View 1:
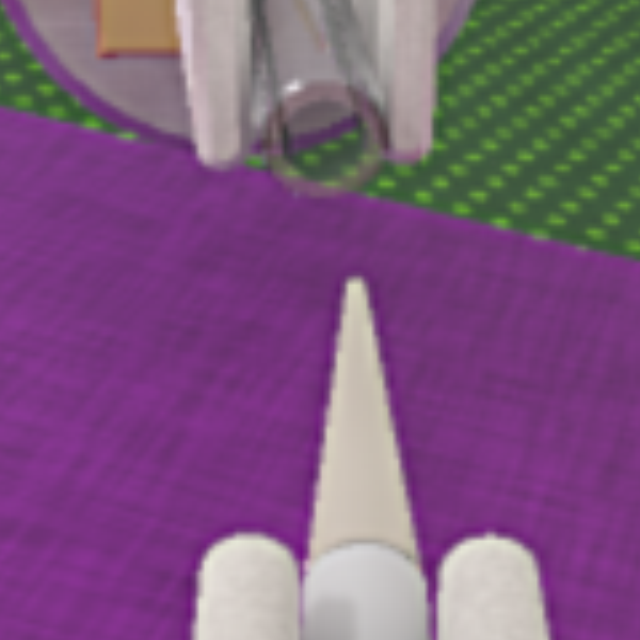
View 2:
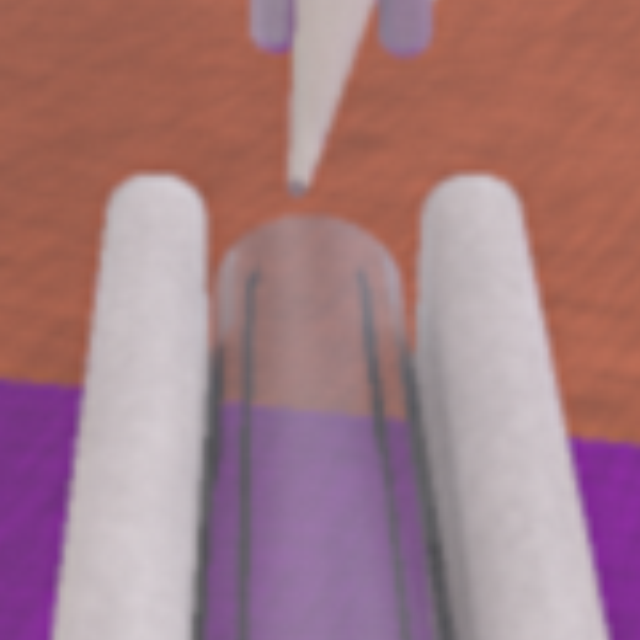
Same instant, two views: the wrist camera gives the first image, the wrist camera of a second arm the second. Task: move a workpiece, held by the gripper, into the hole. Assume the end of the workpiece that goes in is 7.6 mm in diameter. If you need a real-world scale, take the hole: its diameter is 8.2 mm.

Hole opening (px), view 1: (324, 140)
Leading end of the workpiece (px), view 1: (355, 287)
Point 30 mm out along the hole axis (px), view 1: (361, 296)
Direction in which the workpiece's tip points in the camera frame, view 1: [0.00, -0.53, 0.85]
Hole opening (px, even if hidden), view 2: (307, 299)
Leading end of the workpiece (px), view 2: (297, 187)
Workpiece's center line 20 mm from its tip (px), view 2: (316, 87)
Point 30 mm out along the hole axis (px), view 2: (299, 130)
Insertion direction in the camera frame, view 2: [0.00, 0.36, -0.93]
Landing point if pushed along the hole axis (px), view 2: (303, 332)
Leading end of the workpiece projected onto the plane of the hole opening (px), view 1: (327, 164)
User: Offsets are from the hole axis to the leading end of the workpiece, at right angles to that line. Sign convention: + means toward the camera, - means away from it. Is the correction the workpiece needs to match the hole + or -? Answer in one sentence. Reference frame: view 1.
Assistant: The correction is +.
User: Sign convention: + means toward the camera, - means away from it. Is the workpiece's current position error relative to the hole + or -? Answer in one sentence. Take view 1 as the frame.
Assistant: The error is -.
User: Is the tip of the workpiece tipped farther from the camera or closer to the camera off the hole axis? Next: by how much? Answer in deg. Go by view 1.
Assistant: 3.9 degrees farther
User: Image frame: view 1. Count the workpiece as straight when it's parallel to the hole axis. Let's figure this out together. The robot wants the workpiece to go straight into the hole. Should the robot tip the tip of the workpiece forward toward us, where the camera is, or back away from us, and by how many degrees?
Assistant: Forward toward us, 3.9 degrees.
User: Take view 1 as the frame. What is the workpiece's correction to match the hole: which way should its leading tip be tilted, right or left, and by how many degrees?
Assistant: Left, 5.0 degrees
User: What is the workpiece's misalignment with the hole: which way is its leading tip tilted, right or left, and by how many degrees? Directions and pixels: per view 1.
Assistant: Right, 5.0 degrees
